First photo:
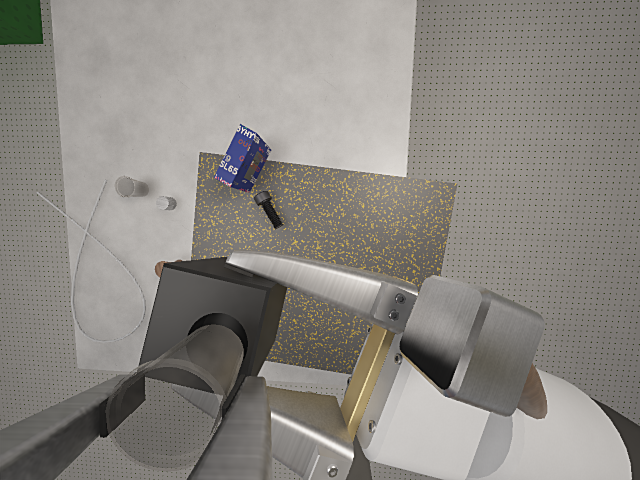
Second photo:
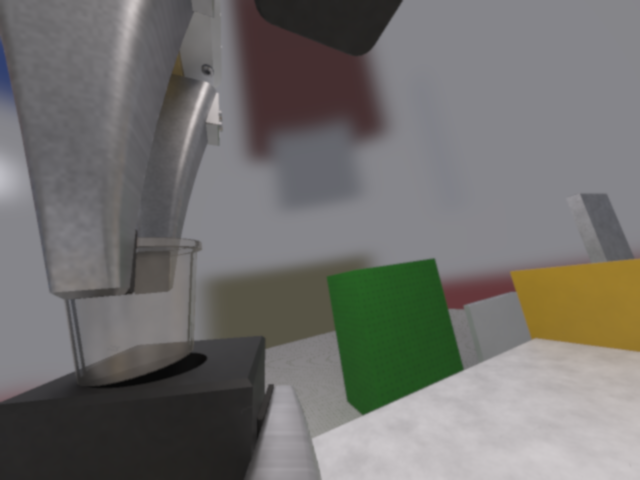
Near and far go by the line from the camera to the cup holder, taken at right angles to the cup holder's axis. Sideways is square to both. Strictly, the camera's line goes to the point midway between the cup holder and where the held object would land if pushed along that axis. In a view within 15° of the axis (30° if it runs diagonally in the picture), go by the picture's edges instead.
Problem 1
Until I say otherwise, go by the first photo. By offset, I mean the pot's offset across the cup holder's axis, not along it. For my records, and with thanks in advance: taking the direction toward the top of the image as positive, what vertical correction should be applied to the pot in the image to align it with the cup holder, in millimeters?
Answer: +1.7 mm
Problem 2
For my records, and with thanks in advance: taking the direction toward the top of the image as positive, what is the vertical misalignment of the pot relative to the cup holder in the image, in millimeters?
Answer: -1.7 mm
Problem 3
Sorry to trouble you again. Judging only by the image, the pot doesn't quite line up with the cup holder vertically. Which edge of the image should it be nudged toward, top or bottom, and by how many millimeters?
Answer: Top, 1.7 mm
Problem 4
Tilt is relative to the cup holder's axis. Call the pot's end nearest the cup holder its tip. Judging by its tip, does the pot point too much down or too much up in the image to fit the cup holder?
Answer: up
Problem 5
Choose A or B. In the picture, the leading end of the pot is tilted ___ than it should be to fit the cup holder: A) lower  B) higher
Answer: B
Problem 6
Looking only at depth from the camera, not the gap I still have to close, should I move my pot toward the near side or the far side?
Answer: Toward the near side.
